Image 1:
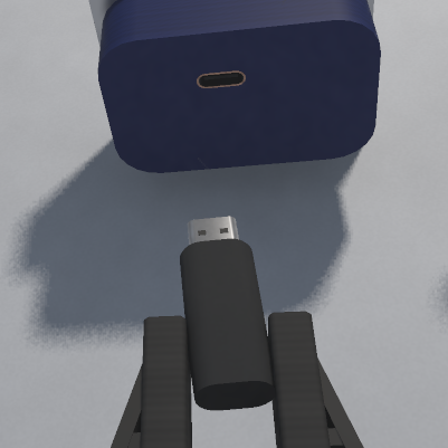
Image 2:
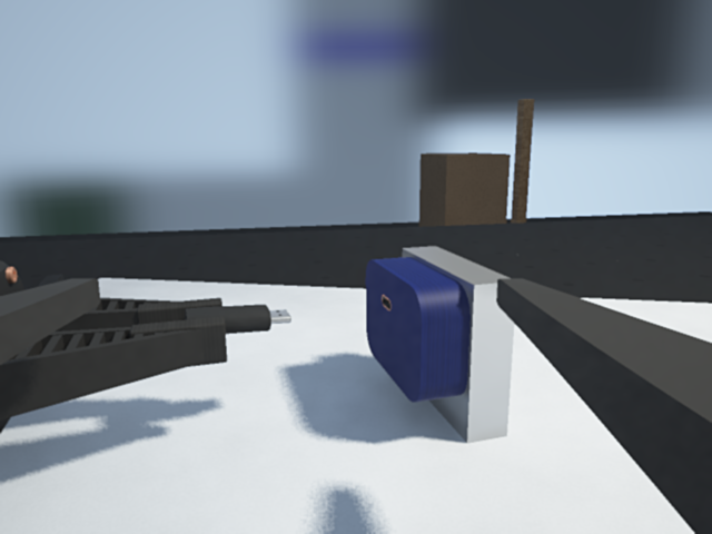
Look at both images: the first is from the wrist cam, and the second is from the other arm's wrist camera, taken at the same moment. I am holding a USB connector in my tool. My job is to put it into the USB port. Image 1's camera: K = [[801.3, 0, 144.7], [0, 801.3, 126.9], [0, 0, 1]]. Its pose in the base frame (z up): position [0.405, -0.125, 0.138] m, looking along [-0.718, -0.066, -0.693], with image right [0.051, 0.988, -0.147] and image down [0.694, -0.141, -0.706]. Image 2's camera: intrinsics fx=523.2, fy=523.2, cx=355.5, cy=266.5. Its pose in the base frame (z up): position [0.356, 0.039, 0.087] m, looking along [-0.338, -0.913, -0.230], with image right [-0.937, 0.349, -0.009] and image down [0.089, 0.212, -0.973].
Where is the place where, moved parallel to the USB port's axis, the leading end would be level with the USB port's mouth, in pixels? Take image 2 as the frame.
(383, 306)
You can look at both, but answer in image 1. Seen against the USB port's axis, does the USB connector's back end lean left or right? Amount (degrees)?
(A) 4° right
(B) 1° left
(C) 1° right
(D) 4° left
A
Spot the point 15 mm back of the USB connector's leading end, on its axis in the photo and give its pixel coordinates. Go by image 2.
(243, 318)
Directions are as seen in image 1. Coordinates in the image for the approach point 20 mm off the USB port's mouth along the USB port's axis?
(226, 153)
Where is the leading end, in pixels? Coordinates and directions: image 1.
(211, 222)
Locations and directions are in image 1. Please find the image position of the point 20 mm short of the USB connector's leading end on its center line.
(224, 319)
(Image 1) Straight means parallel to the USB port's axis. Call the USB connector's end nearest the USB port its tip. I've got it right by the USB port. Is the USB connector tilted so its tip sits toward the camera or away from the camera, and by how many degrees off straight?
Tip away from the camera, 4°
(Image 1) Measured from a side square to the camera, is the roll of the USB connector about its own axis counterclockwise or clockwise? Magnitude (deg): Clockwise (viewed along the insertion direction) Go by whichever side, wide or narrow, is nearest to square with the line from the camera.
clockwise, 3°
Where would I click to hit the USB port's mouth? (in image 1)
(221, 79)
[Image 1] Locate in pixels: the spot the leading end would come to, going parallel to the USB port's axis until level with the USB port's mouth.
(205, 90)
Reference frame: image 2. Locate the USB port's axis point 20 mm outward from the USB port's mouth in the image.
(329, 308)
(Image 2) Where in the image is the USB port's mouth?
(386, 302)
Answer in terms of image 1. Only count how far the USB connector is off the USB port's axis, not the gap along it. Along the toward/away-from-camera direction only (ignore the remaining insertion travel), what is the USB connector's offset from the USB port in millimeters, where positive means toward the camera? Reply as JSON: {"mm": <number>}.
{"mm": -3}
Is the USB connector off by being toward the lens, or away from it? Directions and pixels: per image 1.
Away from the lens, 3 mm.
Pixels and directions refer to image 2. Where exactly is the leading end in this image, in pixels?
(288, 316)
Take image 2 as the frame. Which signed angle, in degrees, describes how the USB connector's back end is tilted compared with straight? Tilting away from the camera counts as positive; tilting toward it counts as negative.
-5°
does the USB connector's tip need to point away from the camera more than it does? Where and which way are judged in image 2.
no
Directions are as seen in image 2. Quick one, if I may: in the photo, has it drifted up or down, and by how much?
Down, 1 mm
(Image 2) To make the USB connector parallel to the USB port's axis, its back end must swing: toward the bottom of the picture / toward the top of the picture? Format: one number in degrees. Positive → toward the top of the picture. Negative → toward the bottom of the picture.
-2
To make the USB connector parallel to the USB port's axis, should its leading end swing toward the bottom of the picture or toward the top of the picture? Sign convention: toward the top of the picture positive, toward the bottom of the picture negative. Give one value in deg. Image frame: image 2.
2
